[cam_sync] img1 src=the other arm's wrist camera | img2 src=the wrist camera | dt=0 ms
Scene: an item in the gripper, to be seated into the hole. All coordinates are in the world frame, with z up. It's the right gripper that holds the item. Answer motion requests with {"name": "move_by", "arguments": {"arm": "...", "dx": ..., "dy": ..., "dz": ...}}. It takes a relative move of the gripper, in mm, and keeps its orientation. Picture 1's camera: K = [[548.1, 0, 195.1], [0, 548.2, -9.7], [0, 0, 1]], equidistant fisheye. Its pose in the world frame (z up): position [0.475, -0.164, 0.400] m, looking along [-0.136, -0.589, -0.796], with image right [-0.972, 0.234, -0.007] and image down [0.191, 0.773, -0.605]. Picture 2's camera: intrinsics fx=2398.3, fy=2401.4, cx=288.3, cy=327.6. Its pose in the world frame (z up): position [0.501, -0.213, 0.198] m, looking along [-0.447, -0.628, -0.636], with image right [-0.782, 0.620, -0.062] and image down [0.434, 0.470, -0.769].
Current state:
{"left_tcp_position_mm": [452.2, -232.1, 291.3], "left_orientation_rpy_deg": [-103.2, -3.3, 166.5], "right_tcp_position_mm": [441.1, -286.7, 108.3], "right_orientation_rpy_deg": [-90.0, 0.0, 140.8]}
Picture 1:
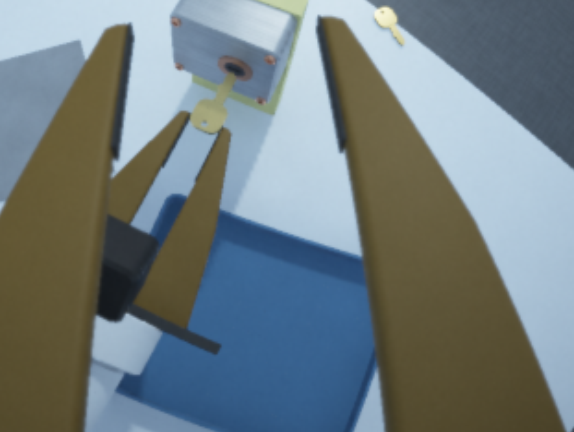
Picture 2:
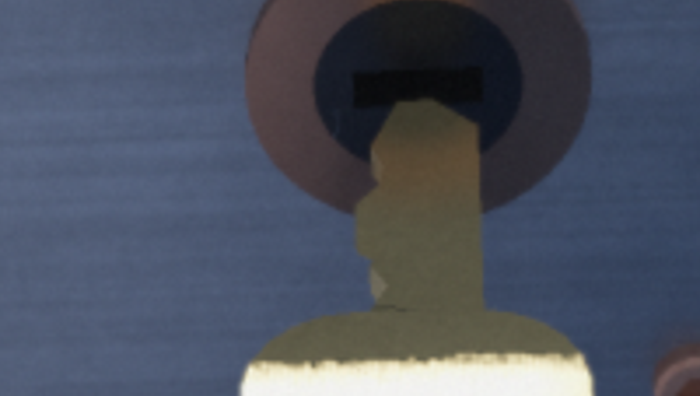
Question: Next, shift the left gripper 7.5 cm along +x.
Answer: {"name": "move_by", "arguments": {"arm": "left", "dx": 75.0, "dy": 0.0, "dz": 0.0}}

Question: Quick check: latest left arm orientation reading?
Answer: [-103.2, -3.3, 166.5]
